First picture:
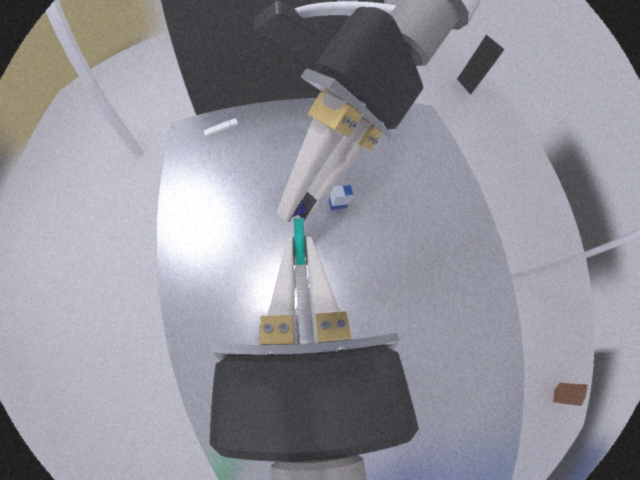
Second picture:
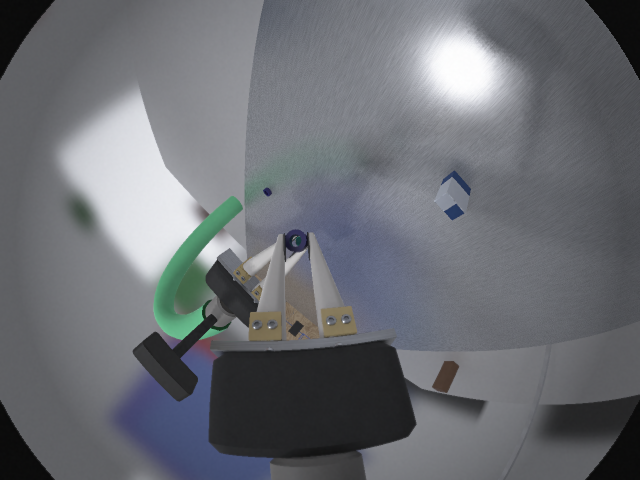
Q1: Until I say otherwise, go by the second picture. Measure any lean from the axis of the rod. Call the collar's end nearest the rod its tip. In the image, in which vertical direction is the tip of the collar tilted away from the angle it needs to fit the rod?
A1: Down

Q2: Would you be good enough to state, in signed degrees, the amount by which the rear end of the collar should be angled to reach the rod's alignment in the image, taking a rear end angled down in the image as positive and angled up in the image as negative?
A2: +10°

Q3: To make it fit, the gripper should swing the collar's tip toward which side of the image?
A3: Left

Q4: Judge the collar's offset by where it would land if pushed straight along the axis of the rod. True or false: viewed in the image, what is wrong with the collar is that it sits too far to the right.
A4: False

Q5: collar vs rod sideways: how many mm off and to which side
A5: 2.4 mm, left
